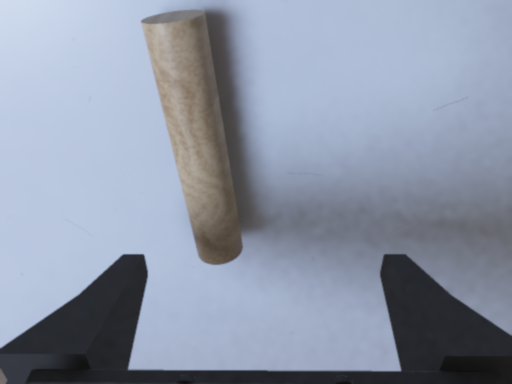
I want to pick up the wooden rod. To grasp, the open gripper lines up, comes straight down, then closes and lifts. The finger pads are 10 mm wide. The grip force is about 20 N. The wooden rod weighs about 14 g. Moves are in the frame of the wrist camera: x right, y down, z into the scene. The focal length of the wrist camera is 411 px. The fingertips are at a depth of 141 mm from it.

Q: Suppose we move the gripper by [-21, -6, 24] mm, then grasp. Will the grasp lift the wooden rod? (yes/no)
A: yes

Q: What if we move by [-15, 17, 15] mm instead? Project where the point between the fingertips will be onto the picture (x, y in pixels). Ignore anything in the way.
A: [224, 302]

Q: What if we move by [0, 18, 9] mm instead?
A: [261, 307]
